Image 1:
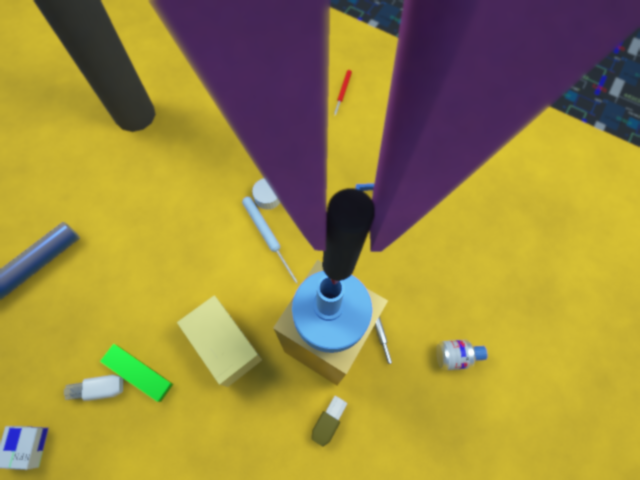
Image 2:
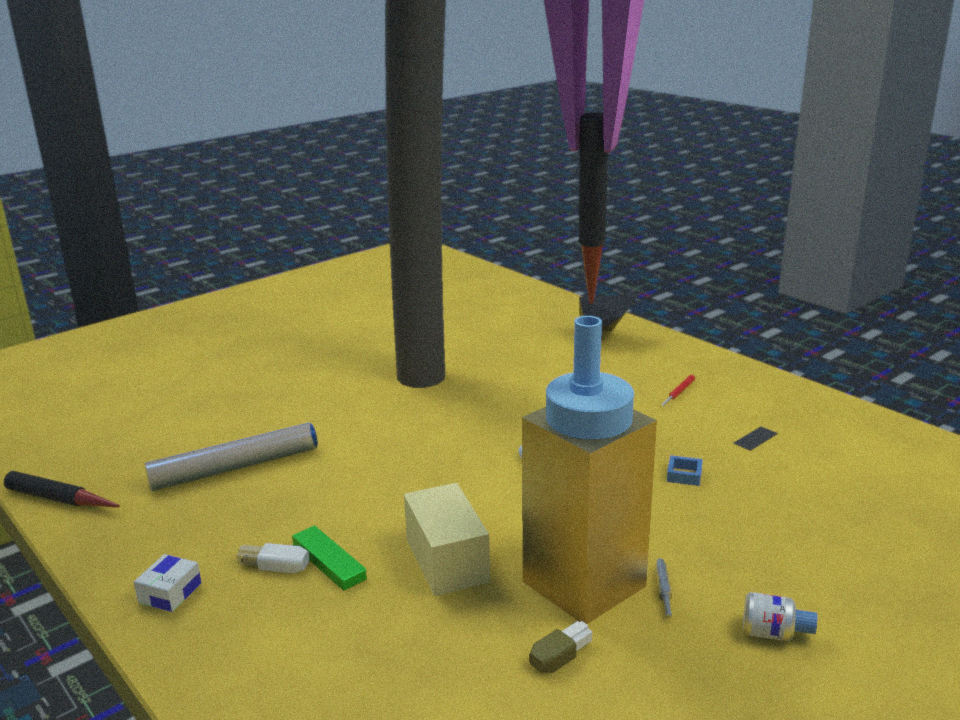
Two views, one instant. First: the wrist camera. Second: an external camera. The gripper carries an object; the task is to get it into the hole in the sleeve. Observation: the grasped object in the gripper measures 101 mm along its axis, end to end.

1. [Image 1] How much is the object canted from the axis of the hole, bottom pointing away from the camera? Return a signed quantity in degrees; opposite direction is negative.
+4
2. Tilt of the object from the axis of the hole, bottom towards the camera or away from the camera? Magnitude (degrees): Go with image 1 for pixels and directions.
Away, 4 deg
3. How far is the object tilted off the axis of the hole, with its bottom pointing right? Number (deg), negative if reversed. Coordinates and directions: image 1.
-1
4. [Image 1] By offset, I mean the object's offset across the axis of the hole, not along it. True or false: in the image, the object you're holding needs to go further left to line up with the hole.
True
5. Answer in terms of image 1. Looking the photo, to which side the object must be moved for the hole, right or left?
Left
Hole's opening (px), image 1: [330, 287]
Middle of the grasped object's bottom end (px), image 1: [334, 282]
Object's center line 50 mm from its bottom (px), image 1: [340, 255]
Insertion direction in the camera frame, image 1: [-0.01, 0.37, 0.93]
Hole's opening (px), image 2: [588, 321]
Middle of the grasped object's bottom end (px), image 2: [591, 302]
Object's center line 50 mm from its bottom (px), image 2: [592, 214]
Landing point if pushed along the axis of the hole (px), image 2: [590, 321]
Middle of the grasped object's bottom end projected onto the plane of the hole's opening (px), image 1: [333, 287]
